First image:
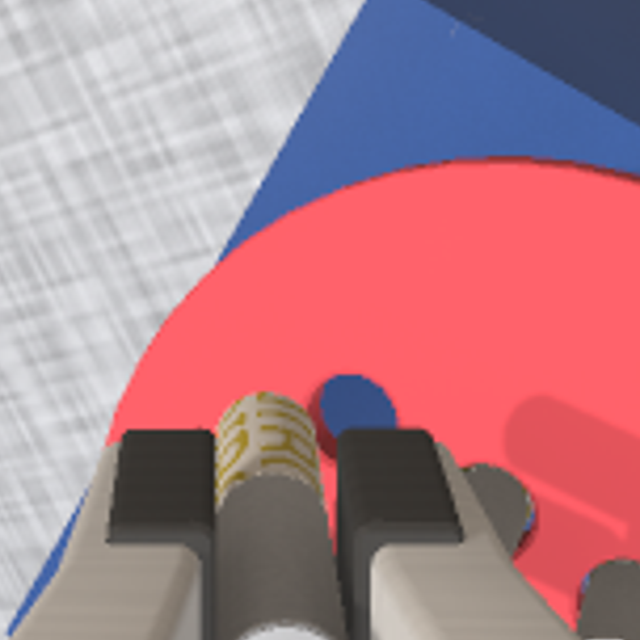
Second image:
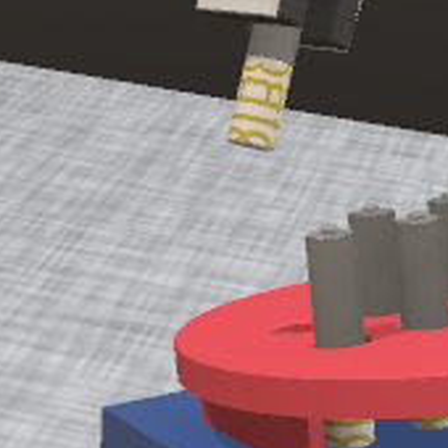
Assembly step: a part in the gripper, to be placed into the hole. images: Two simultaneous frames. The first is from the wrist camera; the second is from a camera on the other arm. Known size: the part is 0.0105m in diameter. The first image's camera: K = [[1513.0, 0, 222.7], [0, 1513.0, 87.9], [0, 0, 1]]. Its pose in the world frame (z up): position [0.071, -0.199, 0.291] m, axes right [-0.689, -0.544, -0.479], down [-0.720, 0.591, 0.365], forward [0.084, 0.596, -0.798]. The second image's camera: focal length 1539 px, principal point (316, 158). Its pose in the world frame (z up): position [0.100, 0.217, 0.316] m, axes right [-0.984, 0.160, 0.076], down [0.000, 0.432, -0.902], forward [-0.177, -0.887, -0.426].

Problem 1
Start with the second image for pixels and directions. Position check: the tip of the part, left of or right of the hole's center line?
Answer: Left
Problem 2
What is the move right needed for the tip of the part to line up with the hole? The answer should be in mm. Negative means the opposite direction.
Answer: 6.5
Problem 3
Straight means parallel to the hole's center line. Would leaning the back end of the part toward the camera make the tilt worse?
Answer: No
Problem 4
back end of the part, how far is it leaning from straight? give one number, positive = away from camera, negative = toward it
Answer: +10.5°
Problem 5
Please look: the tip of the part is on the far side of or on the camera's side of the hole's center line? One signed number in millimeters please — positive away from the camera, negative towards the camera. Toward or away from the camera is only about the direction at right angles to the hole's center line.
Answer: 5.8
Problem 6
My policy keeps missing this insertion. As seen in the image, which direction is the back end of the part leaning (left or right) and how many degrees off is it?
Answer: Right, 18.6 degrees
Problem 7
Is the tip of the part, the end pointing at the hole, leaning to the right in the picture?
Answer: No
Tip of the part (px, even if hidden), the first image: (265, 437)
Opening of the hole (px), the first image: (350, 421)
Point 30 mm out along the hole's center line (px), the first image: (284, 490)
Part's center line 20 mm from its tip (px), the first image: (272, 529)
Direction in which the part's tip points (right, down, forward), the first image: [-0.01, -0.21, 0.98]
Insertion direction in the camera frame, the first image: [0.33, -0.05, 0.94]
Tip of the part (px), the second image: (250, 146)
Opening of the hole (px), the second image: (297, 326)
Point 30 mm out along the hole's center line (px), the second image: (284, 189)
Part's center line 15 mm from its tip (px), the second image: (265, 79)
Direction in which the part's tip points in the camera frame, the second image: [-0.22, 0.97, -0.09]
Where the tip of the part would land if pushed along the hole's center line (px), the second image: (267, 324)
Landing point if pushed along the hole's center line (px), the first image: (356, 356)
